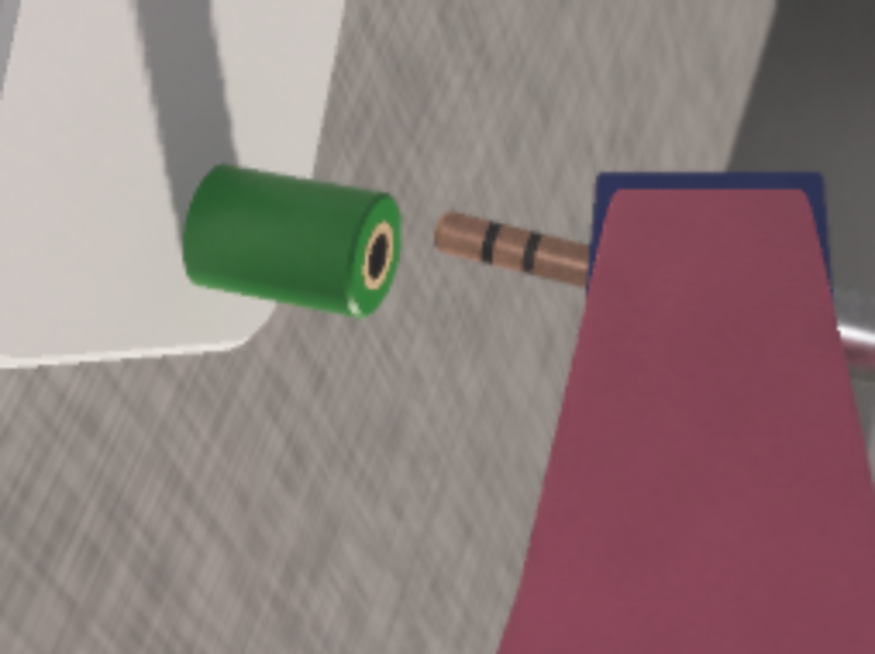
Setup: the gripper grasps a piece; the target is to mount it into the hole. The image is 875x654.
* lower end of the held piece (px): (438, 229)
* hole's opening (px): (377, 256)
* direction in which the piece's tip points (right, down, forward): [-0.97, -0.22, 0.11]
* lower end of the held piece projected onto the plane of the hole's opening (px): (394, 221)
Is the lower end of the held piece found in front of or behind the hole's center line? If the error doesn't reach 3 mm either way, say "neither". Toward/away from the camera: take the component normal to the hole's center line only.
neither
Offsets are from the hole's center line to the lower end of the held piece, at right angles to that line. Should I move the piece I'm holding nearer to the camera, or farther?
I should move it nearer.
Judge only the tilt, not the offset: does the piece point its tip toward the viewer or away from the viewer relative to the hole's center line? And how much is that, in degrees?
toward, 9°
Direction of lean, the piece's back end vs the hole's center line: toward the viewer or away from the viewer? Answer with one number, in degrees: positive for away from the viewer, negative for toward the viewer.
9
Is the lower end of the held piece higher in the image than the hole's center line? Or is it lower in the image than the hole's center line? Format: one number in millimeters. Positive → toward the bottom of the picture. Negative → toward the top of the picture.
-3
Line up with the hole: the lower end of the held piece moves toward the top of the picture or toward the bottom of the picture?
down
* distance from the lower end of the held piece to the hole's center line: 4 mm
